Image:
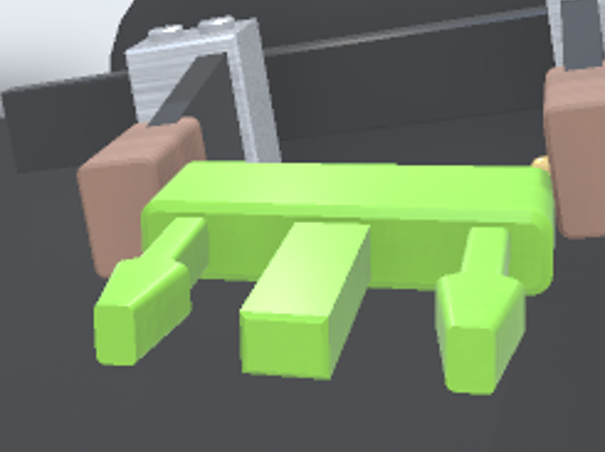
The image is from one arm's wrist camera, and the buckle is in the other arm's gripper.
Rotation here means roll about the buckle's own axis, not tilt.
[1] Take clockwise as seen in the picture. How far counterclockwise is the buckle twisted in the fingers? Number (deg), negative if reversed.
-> -7.8
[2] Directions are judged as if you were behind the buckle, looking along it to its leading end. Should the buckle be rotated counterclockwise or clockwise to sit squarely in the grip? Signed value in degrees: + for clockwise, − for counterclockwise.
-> 7.8
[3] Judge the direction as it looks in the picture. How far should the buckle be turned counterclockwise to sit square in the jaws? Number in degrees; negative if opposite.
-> 7.8
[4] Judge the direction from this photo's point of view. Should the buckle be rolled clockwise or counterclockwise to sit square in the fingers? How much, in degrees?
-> Counterclockwise, 7.8 degrees
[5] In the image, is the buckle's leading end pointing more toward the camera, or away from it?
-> Toward
